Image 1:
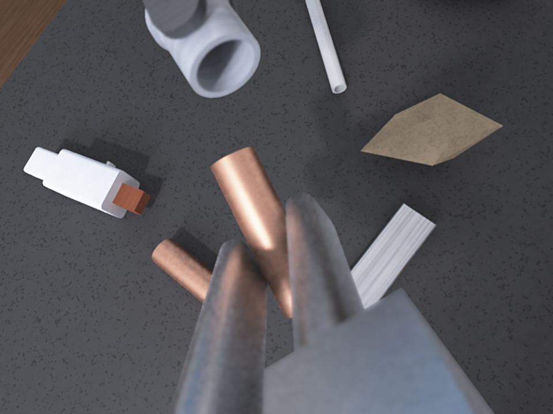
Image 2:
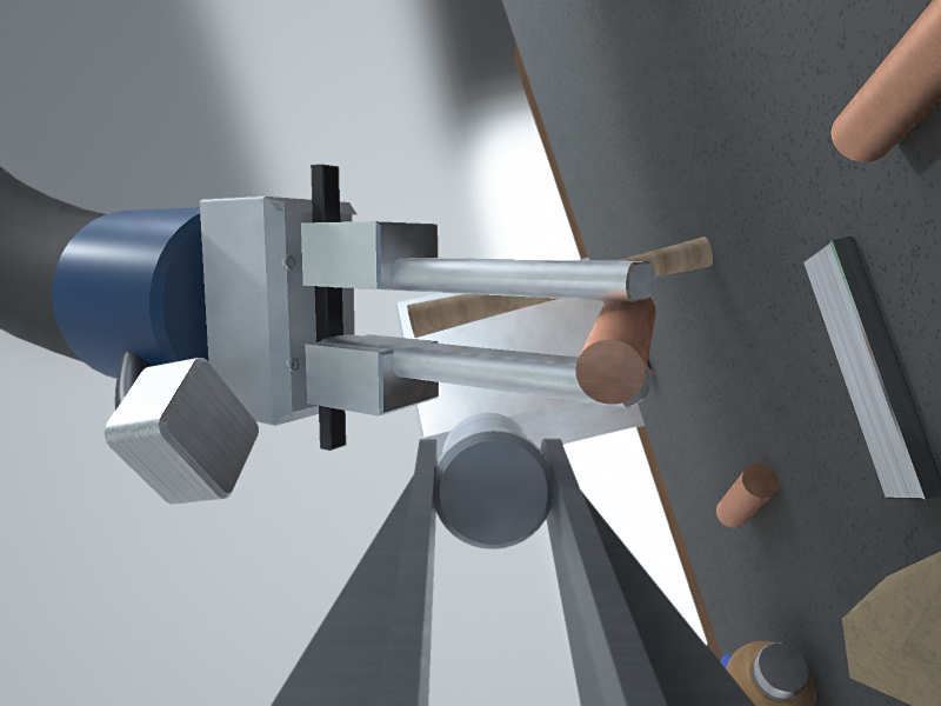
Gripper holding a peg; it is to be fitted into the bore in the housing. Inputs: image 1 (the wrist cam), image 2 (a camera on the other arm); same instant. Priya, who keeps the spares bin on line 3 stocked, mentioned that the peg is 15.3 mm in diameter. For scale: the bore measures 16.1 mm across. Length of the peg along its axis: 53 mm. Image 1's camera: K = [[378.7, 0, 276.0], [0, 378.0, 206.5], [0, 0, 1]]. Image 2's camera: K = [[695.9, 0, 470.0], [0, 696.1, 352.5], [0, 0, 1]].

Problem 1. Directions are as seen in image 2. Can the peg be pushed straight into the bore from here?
No. Swing the peg's back end 17.8° left and 10.4° down in the image, pivoting on its tip. Shift the peg 27.5 mm left and 17.7 mm down in the image. Then push it straight in.
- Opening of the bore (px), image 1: (226, 67)
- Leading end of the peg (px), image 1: (232, 157)
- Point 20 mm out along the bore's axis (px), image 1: (266, 125)
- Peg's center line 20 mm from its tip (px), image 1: (259, 213)
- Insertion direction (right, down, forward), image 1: [-0.51, -0.80, 0.32]
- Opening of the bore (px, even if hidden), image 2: (487, 457)
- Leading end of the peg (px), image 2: (609, 372)
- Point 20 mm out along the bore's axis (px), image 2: (484, 434)
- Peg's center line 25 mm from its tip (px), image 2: (620, 340)
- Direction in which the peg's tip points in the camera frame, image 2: [-0.29, 0.30, -0.91]
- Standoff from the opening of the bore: 5.6 mm
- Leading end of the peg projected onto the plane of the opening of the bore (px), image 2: (615, 376)
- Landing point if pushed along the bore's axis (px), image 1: (224, 144)
